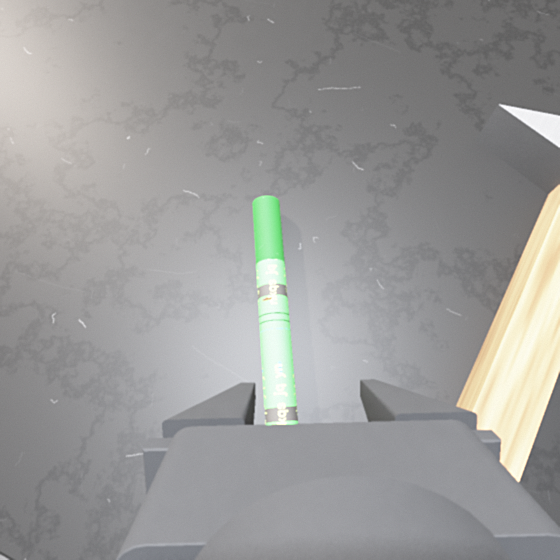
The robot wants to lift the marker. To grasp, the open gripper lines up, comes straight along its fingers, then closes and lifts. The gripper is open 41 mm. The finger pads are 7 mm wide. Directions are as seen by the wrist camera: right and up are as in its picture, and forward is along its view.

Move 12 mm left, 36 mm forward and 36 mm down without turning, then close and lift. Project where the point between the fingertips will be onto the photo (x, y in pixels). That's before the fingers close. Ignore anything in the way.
[277, 443]

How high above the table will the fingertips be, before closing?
10 mm

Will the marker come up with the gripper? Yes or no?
Yes
